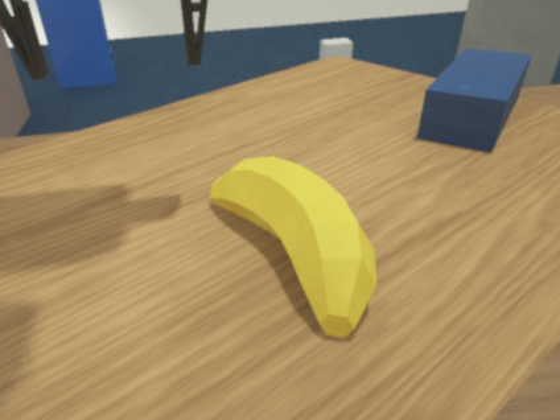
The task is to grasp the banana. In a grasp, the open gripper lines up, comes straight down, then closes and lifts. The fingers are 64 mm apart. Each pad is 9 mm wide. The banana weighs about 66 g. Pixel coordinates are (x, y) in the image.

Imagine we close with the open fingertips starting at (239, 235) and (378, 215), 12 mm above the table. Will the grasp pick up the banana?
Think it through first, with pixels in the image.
Way in: clear.
The fingers overlap it by 18 mm from their tips.
Width at the pads: 37 mm
Once gripped, the pads press on it about 15° from head-on.
Weight: about 66 g
Center of mass: (295, 218), 3 mm horizontally from the middle of where it's gripped
The pads can hold that.
Answer: Yes
